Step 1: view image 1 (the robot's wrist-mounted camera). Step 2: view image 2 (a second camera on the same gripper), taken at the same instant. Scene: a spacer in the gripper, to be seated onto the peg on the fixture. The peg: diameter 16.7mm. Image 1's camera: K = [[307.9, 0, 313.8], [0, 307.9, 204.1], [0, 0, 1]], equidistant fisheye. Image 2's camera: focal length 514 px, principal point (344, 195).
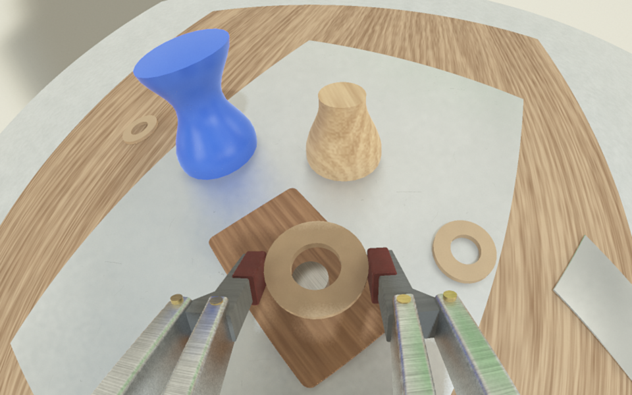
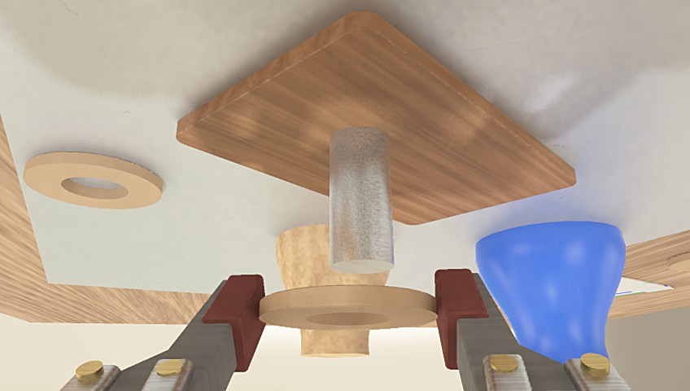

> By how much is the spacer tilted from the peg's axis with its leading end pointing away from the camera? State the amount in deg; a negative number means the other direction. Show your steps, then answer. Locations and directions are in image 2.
If it were straight, the spacer would be seen about 81° from end-on
It's seen about 80° from end-on
Its tail end leans 81 - 80 = 1° towards the camera, so its leading end points away from the camera
Answer: 1

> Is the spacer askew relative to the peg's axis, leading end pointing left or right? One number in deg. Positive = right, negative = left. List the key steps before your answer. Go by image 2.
Leading end at (348, 302)
10 mm back along its center line: (348, 344)
If it were straight, that would be at (348, 344)
The difference has a component of 0.1 px left
At about 4.11 px/mm, that's 0.1 / 4.11 = 0.0 mm
Its tail end leans asin(0.0 / 10) = 0° that way
Answer: 0
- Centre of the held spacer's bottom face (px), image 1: (316, 269)
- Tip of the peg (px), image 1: (310, 277)
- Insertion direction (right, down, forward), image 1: [0.09, 0.59, 0.80]
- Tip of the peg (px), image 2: (361, 267)
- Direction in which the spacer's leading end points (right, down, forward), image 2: [-0.01, -0.93, 0.37]
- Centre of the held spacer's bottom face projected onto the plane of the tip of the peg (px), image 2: (347, 267)
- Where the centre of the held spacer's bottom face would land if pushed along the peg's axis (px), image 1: (318, 277)

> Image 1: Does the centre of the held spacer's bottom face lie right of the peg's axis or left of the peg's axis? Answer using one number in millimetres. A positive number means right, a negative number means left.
3.5

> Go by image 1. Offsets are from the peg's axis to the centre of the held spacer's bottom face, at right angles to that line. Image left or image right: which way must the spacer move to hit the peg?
Image left
